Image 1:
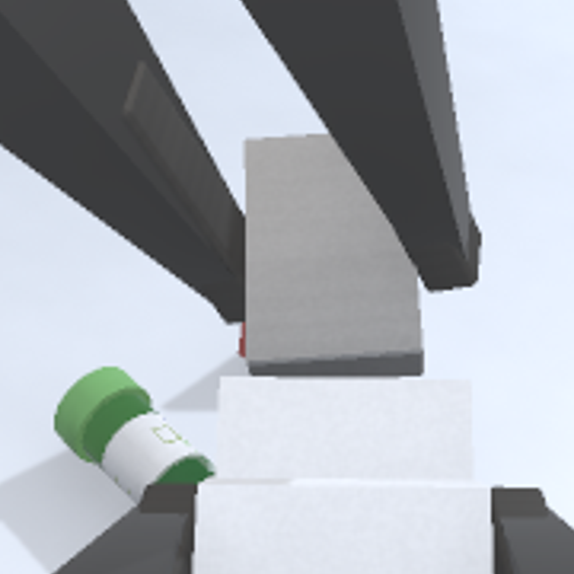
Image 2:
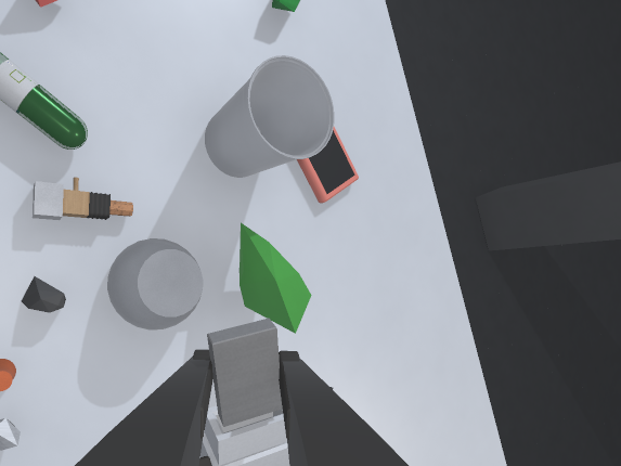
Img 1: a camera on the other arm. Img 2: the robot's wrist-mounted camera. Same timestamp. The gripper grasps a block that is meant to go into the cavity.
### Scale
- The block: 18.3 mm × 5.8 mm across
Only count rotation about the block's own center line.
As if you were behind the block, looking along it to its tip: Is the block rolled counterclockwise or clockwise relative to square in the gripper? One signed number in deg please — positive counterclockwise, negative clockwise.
20
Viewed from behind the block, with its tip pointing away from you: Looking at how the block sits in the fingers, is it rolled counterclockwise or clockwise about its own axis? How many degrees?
Counterclockwise, 20 degrees
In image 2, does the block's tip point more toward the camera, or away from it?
Away
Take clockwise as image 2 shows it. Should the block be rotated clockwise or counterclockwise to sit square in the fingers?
Clockwise
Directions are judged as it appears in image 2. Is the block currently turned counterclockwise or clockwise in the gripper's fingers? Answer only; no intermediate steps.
Counterclockwise
